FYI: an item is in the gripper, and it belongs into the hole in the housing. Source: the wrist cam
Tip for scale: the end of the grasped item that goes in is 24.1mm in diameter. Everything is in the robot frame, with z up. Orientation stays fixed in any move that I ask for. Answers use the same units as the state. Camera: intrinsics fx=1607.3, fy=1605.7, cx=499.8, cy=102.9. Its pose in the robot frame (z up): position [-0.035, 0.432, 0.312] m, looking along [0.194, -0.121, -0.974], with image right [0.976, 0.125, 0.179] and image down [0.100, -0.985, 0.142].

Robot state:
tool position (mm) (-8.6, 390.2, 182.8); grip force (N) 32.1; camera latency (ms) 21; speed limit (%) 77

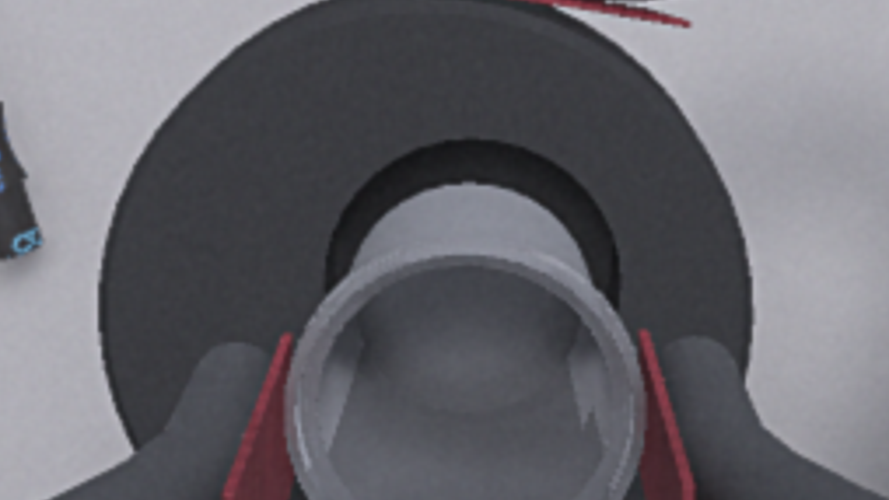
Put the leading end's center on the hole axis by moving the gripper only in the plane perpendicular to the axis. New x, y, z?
(-8.1, 387.8, 182.7)

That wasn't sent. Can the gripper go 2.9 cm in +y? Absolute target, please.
(-8.6, 419.2, 182.8)

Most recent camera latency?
21 ms
